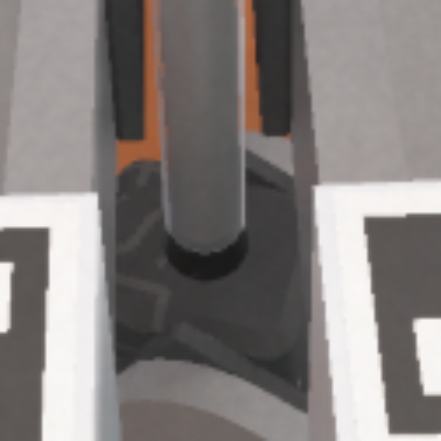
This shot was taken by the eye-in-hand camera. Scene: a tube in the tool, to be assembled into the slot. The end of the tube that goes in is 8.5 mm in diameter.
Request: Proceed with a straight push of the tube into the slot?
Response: Yes. It's lined up and straight, so guide it straight in.
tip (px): [205, 219]
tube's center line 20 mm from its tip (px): [201, 102]
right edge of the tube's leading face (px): [241, 218]
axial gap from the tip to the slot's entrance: 4 mm
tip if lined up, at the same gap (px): [205, 219]
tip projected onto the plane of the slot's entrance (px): [205, 241]
